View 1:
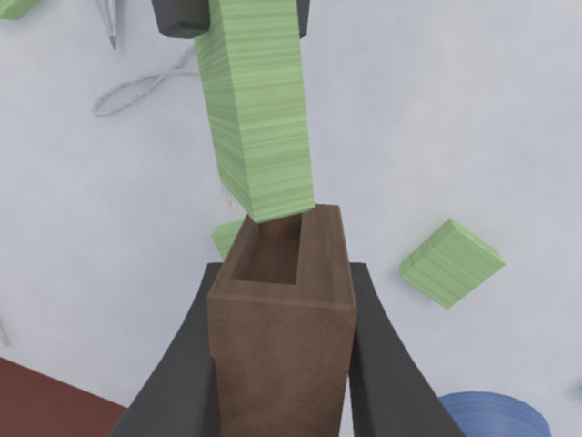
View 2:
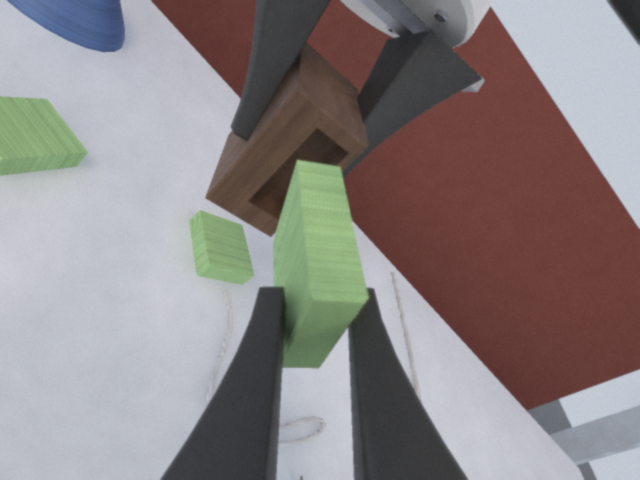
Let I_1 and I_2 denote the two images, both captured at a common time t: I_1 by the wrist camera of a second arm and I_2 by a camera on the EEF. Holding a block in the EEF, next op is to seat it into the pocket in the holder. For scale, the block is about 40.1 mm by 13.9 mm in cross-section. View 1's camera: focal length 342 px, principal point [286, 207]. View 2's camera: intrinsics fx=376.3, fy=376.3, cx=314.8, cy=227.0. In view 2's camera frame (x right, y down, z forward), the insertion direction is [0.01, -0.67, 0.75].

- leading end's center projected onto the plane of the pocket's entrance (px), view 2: [304, 184]

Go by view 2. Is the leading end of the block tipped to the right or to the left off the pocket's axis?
left

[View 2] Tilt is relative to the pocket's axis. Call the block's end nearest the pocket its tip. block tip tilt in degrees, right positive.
-6

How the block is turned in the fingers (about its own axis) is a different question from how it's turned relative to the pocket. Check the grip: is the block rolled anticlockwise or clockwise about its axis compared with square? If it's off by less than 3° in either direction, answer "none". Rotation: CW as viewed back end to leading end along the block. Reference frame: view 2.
clockwise
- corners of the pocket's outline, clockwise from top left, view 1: [258, 210], [302, 213], [295, 284], [230, 279]
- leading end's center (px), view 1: [259, 194]
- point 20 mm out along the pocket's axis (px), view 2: [293, 212]
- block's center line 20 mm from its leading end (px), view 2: [307, 251]

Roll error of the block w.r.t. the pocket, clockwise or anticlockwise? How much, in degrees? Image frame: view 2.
26° anticlockwise

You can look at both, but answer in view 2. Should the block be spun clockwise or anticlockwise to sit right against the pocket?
clockwise

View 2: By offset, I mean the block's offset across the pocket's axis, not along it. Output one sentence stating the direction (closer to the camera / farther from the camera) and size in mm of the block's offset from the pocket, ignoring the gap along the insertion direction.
The block is 2.3 mm farther from the camera.

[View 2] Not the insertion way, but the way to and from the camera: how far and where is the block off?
2.3 mm too far from the camera
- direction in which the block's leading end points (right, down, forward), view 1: [0.11, 0.93, 0.35]
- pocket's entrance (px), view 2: [295, 178]

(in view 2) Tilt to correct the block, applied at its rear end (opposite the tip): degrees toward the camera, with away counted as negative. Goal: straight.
6°

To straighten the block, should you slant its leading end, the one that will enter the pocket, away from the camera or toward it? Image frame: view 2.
away
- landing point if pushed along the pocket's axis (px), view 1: [259, 239]
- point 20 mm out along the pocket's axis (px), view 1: [275, 171]
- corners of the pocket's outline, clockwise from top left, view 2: [317, 127], [349, 153], [278, 220], [247, 200]
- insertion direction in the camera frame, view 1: [-0.04, 0.92, 0.38]
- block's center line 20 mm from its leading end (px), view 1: [248, 117]
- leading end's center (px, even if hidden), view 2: [303, 206]
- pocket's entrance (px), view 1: [273, 240]

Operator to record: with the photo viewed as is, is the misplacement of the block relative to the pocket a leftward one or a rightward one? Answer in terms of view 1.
Leftward

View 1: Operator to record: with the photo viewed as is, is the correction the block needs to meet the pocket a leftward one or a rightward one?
Rightward

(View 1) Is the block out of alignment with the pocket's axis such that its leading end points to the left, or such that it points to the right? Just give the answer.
right

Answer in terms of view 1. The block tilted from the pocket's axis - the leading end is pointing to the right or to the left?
right
